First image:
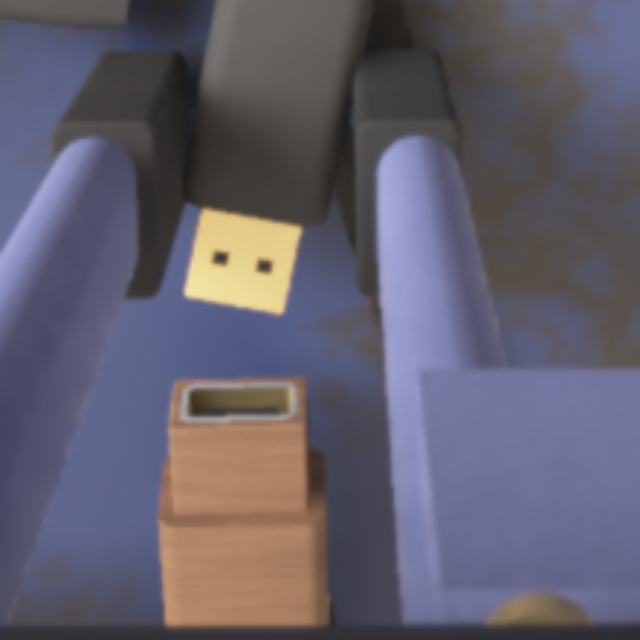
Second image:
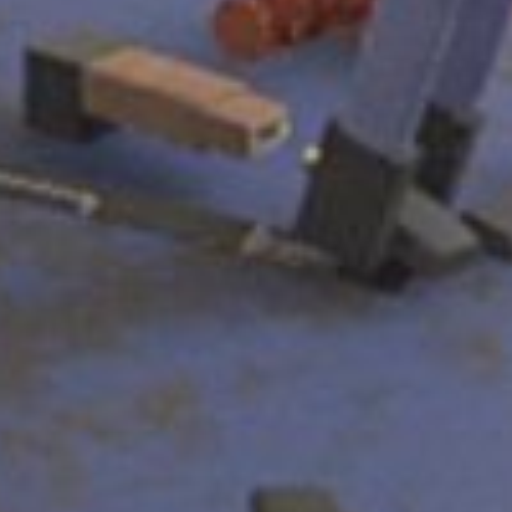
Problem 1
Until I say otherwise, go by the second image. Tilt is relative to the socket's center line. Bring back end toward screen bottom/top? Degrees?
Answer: Toward screen top, 14°

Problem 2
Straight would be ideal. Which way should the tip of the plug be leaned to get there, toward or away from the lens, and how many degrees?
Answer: Toward the lens, 7°

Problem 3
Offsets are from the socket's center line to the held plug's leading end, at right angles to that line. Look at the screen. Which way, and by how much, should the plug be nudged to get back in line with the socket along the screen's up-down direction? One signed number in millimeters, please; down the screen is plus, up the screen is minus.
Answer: -0.7 mm
